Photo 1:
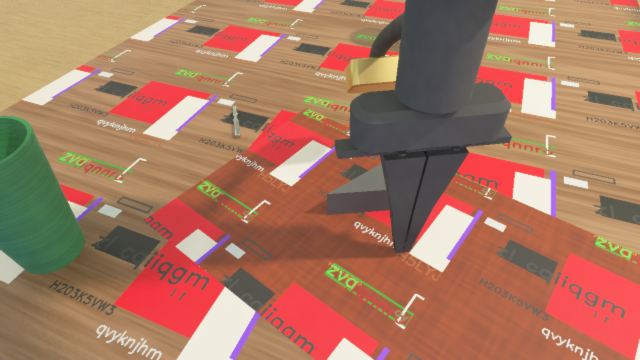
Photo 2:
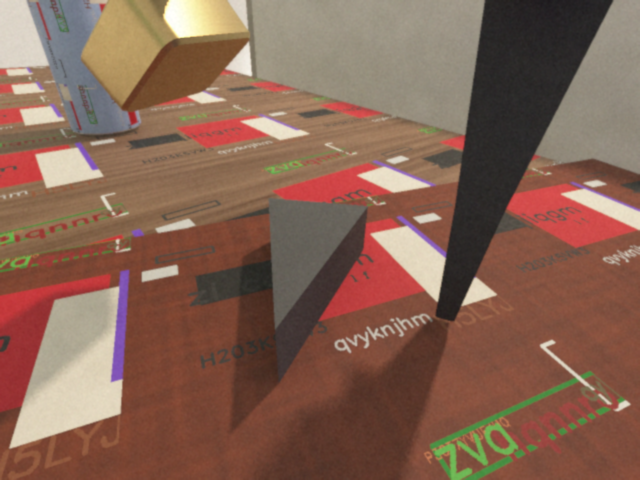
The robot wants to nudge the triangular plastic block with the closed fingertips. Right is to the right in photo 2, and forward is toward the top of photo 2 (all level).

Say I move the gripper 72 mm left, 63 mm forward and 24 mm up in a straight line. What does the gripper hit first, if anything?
The triangular plastic block
